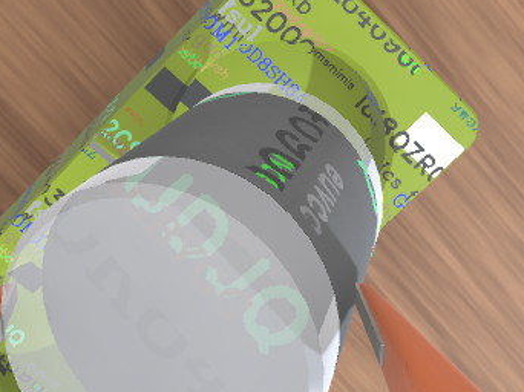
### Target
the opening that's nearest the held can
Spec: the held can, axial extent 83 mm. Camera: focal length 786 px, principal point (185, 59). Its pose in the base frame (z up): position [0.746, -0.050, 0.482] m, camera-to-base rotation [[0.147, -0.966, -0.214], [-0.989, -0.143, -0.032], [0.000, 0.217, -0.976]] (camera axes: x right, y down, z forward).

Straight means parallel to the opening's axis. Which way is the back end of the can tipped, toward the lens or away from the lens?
Toward the lens

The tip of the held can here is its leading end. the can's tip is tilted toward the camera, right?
no

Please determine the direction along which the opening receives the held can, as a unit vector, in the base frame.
[0.00, 0.00, -1.00]

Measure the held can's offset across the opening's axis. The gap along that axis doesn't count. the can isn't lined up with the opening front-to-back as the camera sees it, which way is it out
back, away from the camera

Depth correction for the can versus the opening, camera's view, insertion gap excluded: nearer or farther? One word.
nearer

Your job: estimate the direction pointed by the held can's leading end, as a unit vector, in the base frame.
[0.03, -0.35, -0.94]

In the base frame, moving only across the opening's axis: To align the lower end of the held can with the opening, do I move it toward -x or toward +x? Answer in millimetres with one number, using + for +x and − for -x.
3.6

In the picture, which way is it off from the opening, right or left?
left

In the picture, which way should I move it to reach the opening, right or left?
right

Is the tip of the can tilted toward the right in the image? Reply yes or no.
yes

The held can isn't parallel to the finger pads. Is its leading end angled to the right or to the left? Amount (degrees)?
20.4 degrees right
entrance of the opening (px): (277, 149)
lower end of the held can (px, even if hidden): (268, 191)
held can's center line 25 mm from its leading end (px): (242, 226)
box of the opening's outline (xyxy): [169, 42, 386, 249]
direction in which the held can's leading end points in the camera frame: [0.35, -0.18, 0.92]
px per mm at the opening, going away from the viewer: 3.2
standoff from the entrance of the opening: 26.3 mm
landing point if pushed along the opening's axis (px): (259, 157)
